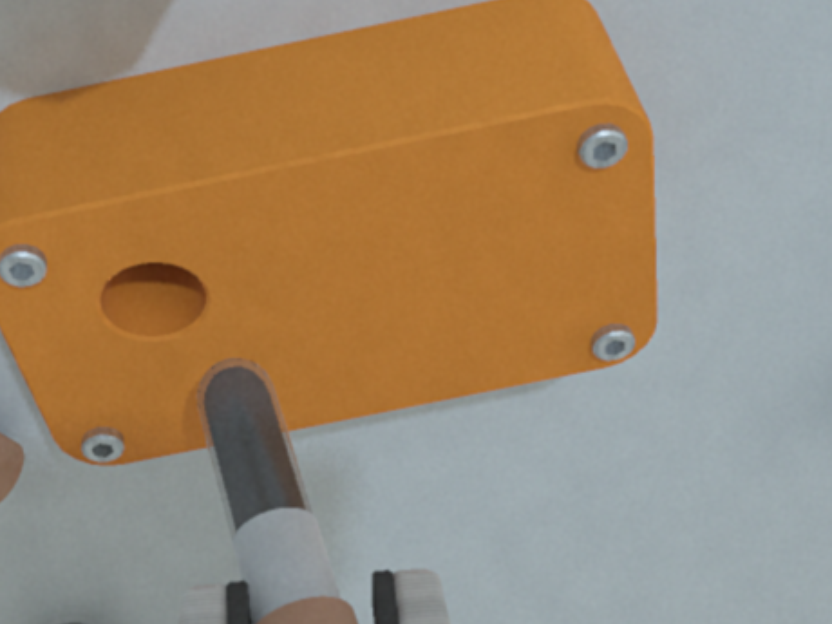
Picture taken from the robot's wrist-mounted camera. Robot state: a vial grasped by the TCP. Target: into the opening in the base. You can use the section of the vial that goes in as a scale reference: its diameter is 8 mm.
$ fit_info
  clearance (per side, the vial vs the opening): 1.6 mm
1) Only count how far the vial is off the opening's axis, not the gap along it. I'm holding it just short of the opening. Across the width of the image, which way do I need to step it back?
To the left.

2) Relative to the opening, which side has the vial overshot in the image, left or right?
Right

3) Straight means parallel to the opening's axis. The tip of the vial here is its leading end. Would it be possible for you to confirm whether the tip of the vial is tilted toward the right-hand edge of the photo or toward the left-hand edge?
It is tilted toward the left-hand edge.

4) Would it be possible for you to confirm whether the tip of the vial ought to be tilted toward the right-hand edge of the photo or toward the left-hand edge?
It ought to be tilted toward the right-hand edge.

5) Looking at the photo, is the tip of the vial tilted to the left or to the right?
To the left.

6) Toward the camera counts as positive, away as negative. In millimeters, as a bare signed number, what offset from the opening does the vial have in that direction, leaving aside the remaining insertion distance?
-3.3

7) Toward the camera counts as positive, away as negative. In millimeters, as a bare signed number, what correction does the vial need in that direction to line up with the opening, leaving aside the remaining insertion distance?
3.3

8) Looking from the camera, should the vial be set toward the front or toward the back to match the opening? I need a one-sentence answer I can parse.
It should be set toward the front.
